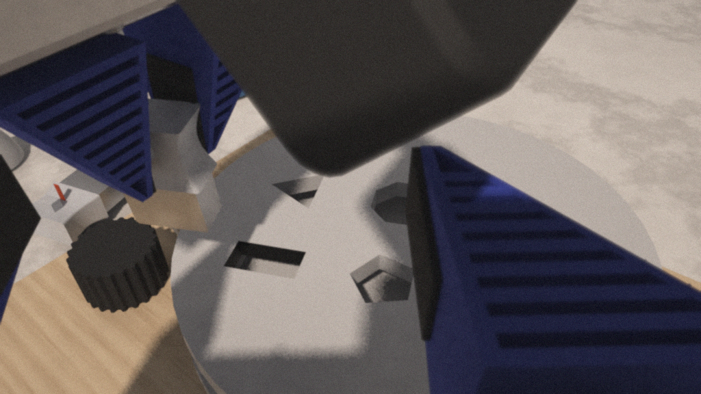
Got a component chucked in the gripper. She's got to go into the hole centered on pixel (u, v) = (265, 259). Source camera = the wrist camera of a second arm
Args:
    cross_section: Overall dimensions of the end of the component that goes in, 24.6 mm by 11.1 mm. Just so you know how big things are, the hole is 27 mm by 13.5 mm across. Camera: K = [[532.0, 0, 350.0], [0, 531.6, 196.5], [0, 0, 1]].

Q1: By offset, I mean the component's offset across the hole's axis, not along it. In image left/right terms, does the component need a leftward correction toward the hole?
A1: No
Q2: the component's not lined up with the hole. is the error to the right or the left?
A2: to the left
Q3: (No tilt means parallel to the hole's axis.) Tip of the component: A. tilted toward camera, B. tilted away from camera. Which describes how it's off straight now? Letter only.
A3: B
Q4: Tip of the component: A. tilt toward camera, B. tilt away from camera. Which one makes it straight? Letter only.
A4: A
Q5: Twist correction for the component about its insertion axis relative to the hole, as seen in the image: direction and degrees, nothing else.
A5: clockwise 2°
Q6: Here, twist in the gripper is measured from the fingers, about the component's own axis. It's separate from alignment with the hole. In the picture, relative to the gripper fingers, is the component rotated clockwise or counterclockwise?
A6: It's rotated counterclockwise.
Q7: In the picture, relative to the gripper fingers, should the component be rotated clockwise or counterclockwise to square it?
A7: It should be rotated clockwise.
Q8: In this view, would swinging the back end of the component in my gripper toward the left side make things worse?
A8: Yes
